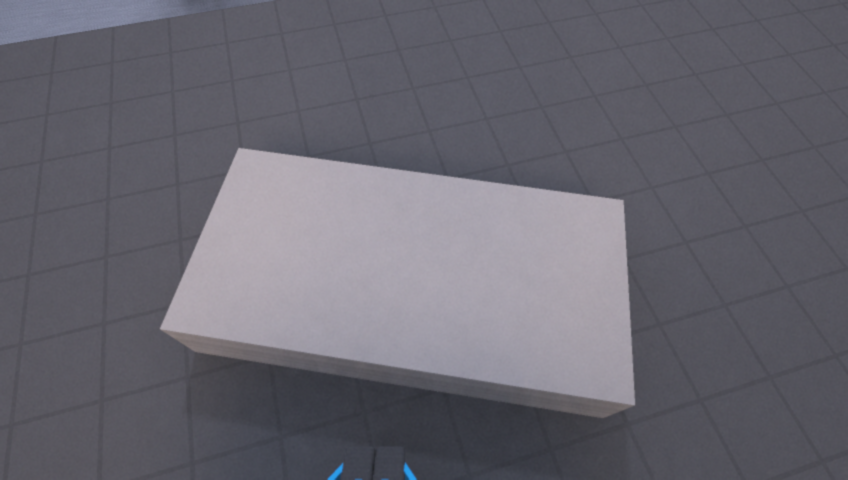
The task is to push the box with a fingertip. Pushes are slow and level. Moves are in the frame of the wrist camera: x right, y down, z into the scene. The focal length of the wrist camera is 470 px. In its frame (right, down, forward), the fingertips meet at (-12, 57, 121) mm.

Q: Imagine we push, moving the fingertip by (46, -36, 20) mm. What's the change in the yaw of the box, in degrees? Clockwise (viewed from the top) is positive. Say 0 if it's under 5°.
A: -22

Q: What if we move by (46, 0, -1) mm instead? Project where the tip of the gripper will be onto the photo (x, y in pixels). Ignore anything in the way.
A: (554, 462)

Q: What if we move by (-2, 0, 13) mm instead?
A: (373, 438)
